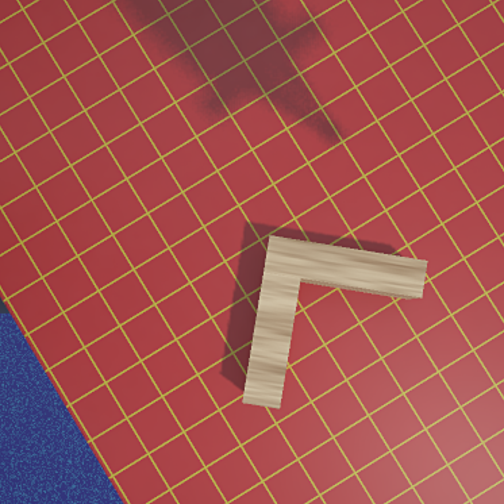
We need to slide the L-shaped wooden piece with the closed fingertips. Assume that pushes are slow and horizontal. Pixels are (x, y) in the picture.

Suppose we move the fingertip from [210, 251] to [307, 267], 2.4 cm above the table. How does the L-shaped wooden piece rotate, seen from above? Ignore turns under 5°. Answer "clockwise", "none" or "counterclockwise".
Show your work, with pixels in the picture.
In the picture, it goes mostly right.
The center of mass is at [310, 300].
The push's line passes above the center of mass.
Pushing right, above the center of mass, turns it clockwise.
Answer: clockwise
